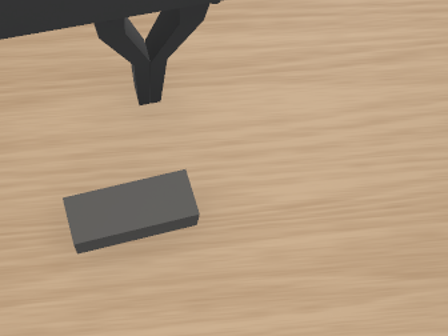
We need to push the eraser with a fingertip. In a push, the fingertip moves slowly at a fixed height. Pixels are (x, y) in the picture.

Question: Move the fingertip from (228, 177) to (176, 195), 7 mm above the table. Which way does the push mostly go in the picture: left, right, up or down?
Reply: left

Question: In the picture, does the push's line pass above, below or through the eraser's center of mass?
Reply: Through it

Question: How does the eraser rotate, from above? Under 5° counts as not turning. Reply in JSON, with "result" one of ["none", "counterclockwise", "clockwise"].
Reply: {"result": "none"}
